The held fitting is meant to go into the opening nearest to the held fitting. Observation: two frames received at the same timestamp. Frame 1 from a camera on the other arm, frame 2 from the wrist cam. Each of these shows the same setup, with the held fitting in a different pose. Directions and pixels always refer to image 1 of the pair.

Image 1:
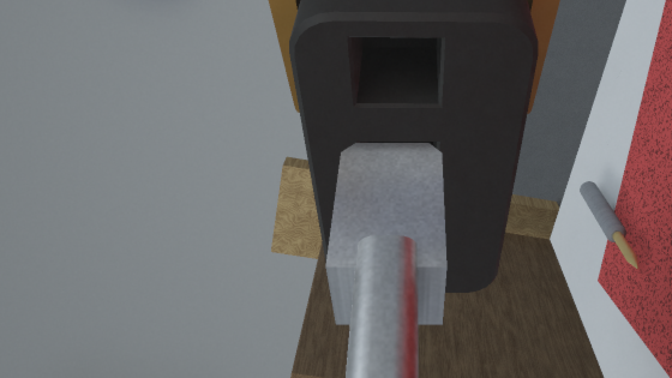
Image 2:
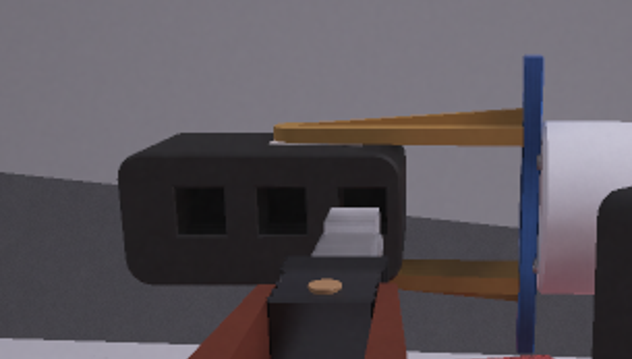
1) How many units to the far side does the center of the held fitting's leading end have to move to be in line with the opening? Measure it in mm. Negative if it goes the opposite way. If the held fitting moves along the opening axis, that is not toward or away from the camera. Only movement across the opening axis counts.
0.0

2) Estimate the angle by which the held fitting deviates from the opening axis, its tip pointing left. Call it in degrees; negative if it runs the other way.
0

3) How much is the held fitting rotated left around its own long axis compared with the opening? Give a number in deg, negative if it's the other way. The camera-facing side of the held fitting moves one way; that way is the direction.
0

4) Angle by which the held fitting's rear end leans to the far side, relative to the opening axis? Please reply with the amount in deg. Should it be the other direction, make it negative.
0
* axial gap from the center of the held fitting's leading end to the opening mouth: 20.7 mm

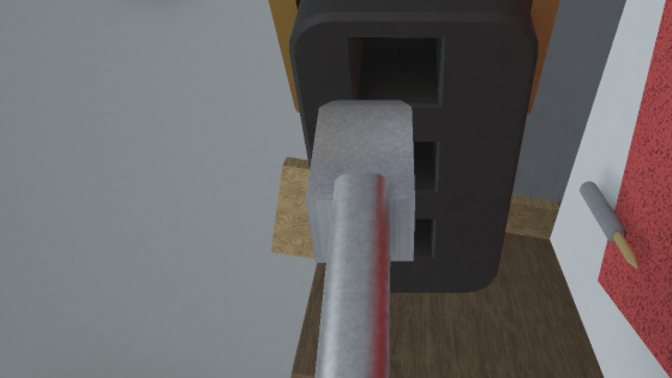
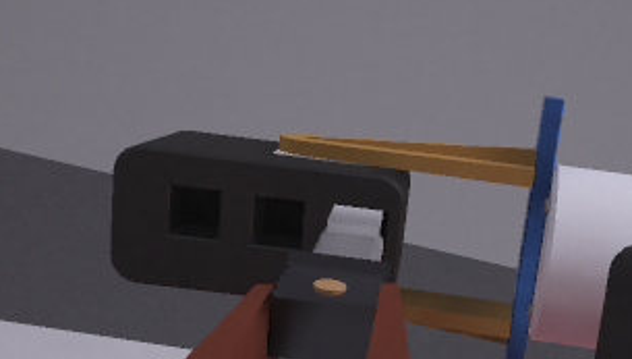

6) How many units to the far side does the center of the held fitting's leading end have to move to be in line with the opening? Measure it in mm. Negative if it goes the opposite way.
-0.8

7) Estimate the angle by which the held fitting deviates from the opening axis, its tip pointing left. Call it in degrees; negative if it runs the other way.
2

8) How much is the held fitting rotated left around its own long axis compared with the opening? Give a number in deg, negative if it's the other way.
-1

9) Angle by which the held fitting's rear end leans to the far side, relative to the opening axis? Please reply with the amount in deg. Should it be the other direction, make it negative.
-1
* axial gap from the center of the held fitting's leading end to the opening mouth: 11.7 mm
